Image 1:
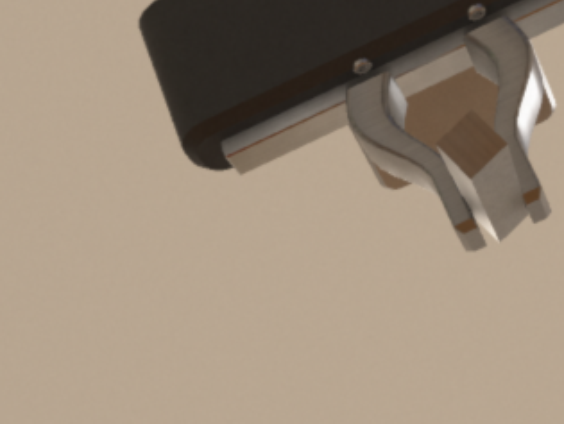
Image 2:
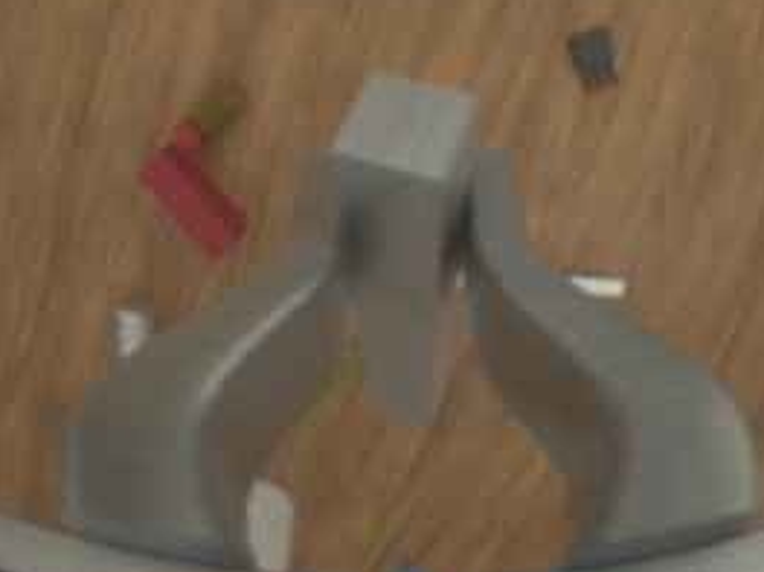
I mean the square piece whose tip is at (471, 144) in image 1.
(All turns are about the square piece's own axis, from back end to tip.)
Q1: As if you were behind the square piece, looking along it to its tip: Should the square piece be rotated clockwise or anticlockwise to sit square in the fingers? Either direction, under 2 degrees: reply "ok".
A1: anticlockwise
